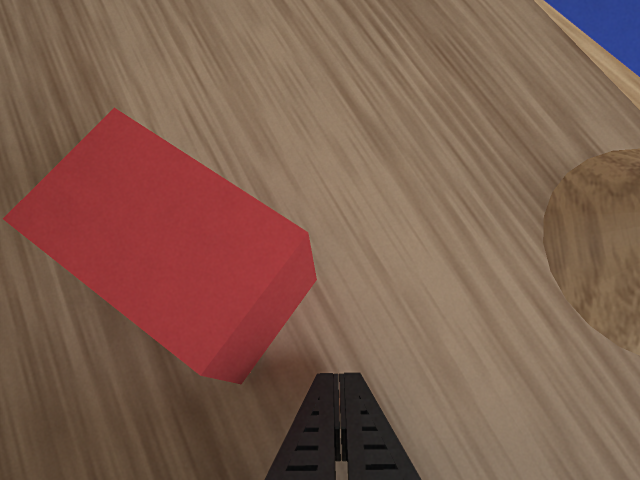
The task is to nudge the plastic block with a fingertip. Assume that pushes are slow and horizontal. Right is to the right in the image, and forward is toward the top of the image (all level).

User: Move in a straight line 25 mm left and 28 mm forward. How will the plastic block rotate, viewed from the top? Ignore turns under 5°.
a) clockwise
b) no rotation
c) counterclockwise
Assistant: c
